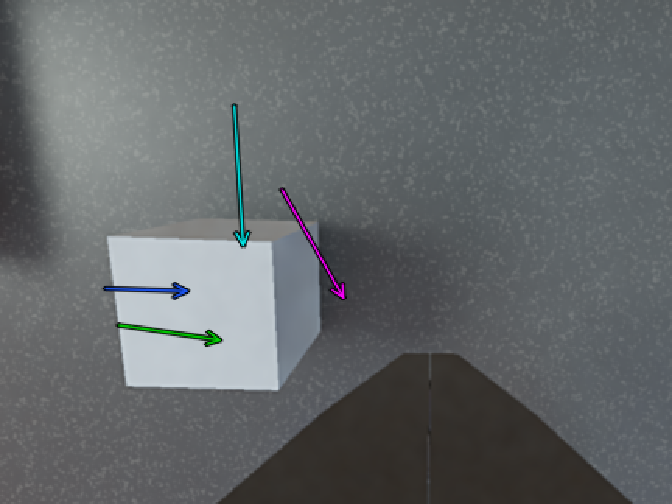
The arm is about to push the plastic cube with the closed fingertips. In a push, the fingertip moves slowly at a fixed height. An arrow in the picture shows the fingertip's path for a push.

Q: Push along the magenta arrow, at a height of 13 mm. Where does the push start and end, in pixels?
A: From (282, 189) to (343, 297)

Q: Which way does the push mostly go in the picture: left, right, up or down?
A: down

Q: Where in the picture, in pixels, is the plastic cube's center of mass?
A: (234, 293)

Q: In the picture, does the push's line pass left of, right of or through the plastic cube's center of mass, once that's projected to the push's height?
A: Right of it

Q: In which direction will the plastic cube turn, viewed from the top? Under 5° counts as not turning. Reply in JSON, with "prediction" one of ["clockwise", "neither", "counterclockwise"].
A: {"prediction": "clockwise"}
